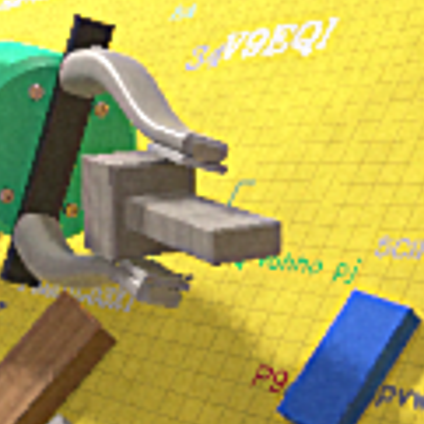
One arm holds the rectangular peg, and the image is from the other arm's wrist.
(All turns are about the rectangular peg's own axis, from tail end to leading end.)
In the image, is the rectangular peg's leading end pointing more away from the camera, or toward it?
Toward

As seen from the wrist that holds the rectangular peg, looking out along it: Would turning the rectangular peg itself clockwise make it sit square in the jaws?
No

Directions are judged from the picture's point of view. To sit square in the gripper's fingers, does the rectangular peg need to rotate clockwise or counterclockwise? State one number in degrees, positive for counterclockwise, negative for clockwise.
-18

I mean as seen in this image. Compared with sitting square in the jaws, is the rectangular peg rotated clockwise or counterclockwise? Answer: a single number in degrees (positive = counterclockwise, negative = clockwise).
18
